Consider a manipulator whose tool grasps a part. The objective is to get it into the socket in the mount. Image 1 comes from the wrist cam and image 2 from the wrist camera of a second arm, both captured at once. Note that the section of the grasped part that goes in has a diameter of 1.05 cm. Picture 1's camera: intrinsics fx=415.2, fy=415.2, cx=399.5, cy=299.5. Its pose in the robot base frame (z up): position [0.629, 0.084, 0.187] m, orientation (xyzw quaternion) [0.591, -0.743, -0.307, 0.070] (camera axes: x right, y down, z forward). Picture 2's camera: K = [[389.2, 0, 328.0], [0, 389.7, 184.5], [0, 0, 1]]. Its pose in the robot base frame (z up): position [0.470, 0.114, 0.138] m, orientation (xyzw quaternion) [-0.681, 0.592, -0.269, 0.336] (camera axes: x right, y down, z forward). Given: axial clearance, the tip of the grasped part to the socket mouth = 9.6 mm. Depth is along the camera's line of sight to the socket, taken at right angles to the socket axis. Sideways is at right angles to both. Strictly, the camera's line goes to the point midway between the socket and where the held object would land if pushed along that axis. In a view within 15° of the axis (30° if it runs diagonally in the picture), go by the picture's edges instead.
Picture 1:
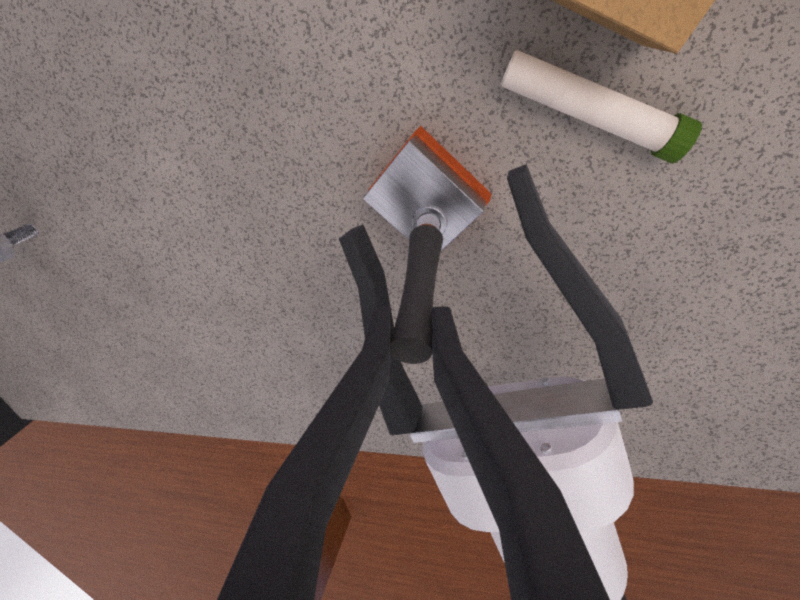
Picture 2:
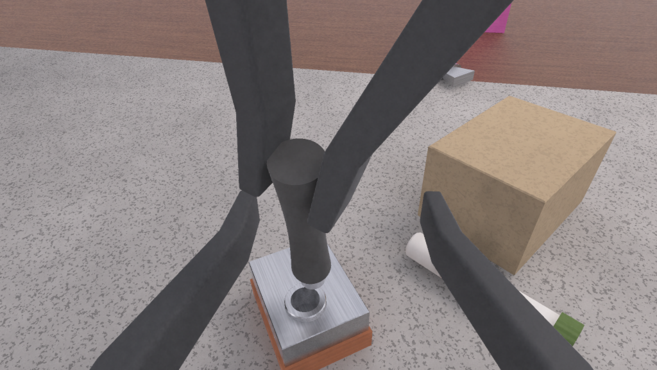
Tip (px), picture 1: (428, 223)
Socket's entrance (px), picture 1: (428, 224)
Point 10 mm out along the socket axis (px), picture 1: (424, 232)
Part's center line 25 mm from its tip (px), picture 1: (423, 258)
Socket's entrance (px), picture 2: (305, 299)
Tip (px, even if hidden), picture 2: (312, 277)
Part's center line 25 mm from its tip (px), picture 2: (309, 248)
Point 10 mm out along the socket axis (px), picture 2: (303, 284)
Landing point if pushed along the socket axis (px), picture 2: (314, 291)
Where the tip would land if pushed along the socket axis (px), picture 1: (432, 215)
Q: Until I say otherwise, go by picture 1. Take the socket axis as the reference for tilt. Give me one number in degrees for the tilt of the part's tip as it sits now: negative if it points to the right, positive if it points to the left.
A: +12°
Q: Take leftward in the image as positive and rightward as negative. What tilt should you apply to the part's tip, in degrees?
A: -12°
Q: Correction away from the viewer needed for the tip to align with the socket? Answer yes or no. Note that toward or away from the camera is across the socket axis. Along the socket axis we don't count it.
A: Yes
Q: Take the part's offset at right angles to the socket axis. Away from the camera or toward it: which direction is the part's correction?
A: Away from the camera.
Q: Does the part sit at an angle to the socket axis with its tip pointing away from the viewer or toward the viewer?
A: Toward
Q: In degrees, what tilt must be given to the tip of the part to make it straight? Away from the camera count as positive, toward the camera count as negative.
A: +9°
